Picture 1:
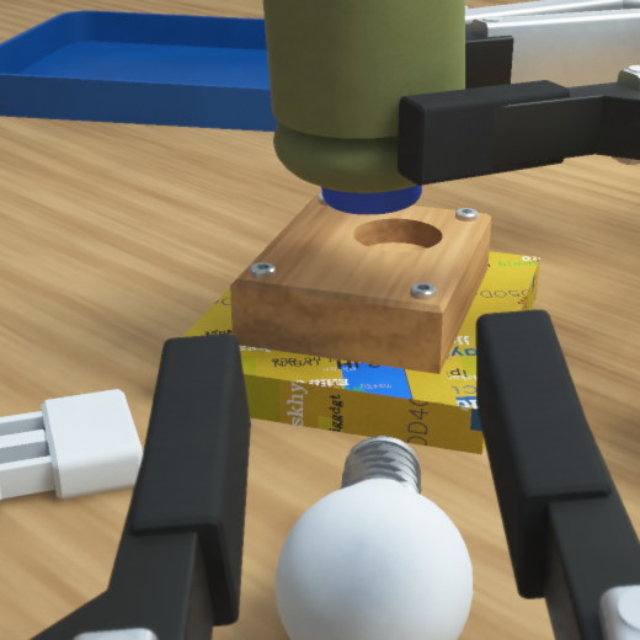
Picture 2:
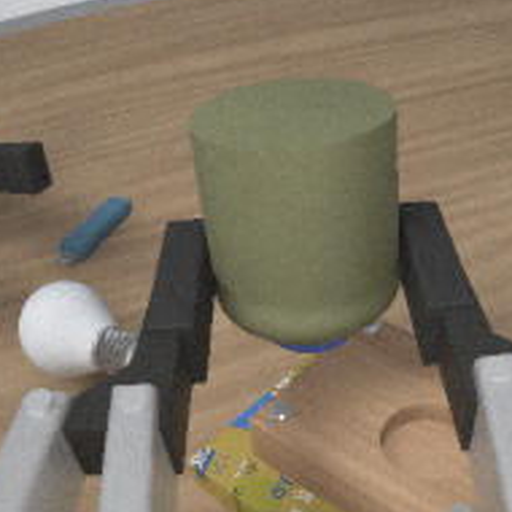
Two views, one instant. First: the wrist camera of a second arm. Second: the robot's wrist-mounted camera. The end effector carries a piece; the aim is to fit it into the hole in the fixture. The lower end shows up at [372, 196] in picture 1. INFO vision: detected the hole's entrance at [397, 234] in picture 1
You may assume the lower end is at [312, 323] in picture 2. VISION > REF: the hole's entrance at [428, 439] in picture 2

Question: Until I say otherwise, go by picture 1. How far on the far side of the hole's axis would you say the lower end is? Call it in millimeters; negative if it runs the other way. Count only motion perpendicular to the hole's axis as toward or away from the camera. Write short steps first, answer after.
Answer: Picture 1: lower end at [372, 196], hole at [397, 234]
Picture 2: lower end at [312, 323], hole at [428, 439]
Let g be the gap along the axis, d the offset away from picture 1's camera, and s the offset to the right in picture 1
s ≈ -5.9 mm
In picture 1 it looks 7.8 mm out along the axis: 0.93 g + 0.37 d = 7.8
In picture 2 it looks -27.8 mm across the axis (right is positive): 0.97 d - 0.23 s = -27.8
Solving: g = 20.3 mm, d = -30.1 mm
So: -30.1

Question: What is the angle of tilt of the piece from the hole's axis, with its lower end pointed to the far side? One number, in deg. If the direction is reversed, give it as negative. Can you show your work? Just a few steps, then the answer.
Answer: If it were straight, the piece would be seen about 70° from end-on
It's seen about 68° from end-on
Its top leans 70 - 68 = 2° to the near side, so its lower end points to the far side
So: 2

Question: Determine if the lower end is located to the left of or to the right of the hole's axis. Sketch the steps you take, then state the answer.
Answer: Lower end at [372, 196], hole at [397, 234]
Gap along the axis ≈ 20.3 mm
Pushed straight in, it lands at [370, 285]
Its miss has a component of 26.0 px left
Scale that way ≈ 4.38 px/mm
Offset = 26.0 / 4.38 = 5.9 mm
So: Left

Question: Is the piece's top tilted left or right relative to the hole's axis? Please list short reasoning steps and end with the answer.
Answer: Lower end at [372, 196]
30 mm back along its center line: [366, 52]
If it were straight, that would be at [374, 51]
The difference has a component of 8.4 px left
At about 5.11 px/mm, that's 8.4 / 5.11 = 1.6 mm
Its top leans asin(1.6 / 30) = 3° that way, so its lower end points right
So: Left

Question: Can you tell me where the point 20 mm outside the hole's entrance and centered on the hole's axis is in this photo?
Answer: [400, 154]

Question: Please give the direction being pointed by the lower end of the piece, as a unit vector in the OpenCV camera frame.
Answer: [0.03, 0.87, 0.49]

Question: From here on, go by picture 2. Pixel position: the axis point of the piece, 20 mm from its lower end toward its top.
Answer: [304, 246]

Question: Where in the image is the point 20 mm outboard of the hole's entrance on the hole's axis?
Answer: [434, 379]

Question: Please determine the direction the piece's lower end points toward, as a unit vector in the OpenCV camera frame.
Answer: [0.07, 0.87, 0.48]

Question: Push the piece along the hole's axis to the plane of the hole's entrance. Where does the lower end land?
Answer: [317, 385]

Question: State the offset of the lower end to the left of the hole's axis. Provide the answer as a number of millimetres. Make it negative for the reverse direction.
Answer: 25.7

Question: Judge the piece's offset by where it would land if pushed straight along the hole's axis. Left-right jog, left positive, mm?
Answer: -25.7 mm
